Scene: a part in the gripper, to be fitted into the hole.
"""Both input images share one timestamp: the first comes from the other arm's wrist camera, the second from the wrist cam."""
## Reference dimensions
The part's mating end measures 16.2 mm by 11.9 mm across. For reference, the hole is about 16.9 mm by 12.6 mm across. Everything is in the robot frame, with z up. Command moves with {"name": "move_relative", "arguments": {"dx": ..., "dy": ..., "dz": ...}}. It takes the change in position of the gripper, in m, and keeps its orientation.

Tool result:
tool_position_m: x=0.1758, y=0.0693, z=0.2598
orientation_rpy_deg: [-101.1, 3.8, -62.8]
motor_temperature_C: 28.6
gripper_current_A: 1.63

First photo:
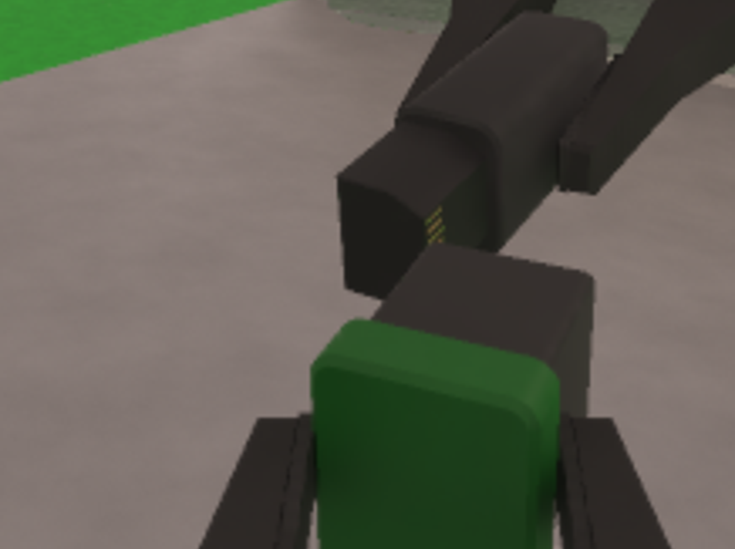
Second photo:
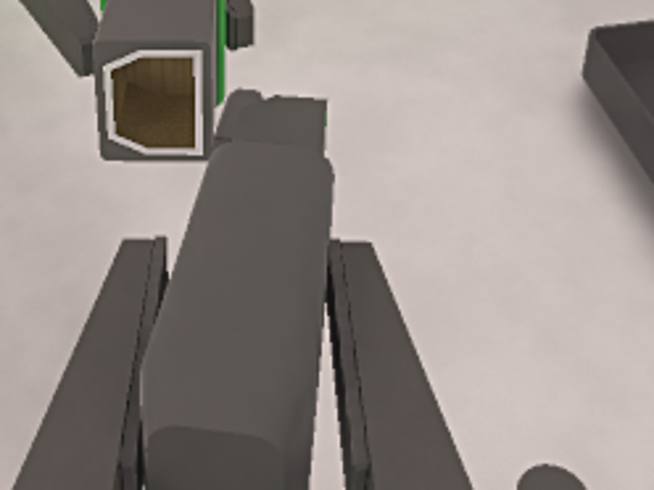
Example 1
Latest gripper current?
1.63 A
